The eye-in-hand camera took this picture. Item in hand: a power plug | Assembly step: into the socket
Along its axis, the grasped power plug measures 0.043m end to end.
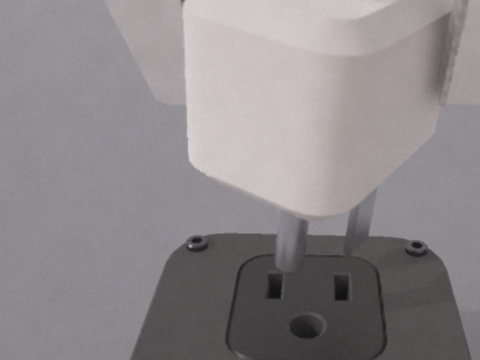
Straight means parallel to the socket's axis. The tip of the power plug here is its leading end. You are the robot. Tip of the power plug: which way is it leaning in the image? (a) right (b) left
b
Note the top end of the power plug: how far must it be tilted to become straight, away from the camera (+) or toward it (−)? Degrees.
2°
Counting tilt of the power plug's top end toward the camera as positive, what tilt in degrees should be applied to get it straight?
-2°
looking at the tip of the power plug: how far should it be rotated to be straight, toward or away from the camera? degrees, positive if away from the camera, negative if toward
-2°
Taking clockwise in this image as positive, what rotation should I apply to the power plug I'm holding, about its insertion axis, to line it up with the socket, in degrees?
-30°
